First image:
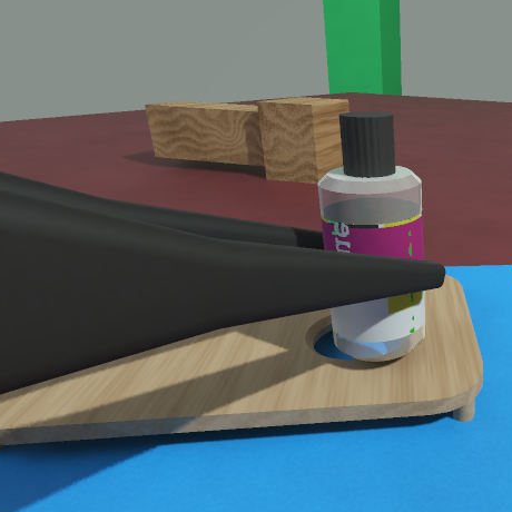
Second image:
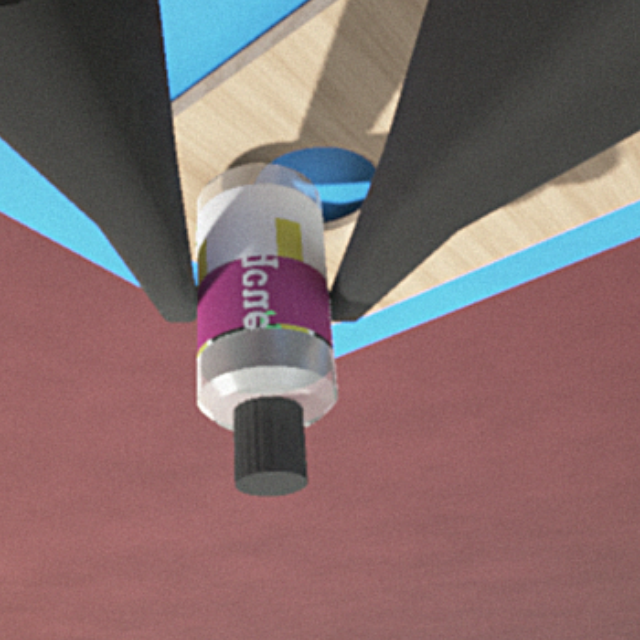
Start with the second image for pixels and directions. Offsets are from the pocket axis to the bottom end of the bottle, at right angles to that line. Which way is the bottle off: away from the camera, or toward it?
toward

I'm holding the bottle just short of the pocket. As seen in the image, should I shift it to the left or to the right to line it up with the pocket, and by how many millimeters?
To the right, 10.5 mm
